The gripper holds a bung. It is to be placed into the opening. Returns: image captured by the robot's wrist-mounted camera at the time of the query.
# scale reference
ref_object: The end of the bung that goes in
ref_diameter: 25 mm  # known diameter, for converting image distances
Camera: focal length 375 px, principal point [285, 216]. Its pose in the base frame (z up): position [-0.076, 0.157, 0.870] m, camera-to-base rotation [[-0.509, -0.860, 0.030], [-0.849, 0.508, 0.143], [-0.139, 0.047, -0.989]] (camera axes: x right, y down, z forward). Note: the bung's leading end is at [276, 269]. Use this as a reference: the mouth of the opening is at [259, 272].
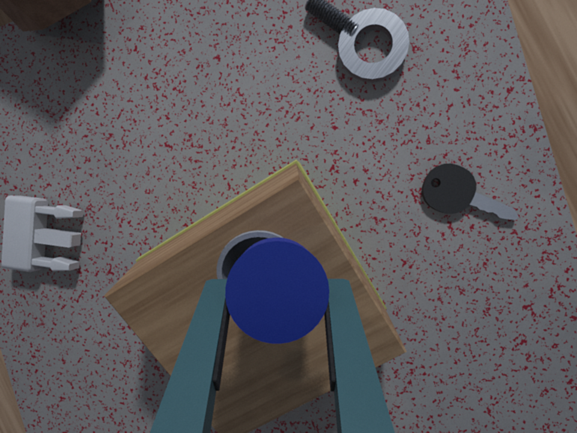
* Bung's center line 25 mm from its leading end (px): [277, 289]
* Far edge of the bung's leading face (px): [273, 298]
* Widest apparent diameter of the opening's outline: 75 px
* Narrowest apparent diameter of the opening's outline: 69 px
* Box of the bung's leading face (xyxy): [247, 241, 305, 298]
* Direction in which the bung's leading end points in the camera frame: [-0.03, -0.06, 1.00]
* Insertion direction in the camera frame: [0.00, -0.27, 0.96]
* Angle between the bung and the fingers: 37.4°
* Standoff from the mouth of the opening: 3.1 mm
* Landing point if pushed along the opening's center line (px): [276, 266]
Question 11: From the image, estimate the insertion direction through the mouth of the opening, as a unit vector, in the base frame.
[0.26, 0.00, -0.96]
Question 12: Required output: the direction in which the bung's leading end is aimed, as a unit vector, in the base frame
[0.10, 0.14, -0.98]
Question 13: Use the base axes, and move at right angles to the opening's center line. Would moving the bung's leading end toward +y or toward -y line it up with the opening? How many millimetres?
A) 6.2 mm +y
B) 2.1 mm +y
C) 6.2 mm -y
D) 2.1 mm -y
A
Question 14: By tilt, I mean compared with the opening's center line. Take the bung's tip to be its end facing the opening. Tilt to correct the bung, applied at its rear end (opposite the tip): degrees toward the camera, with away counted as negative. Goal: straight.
-12.3°
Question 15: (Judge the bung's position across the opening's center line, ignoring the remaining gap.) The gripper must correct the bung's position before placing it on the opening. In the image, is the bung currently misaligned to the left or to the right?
To the right
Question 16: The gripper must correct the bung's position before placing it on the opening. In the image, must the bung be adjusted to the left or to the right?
To the left
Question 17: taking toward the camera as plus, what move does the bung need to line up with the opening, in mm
-3.0 mm
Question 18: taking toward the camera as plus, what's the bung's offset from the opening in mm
+3.0 mm
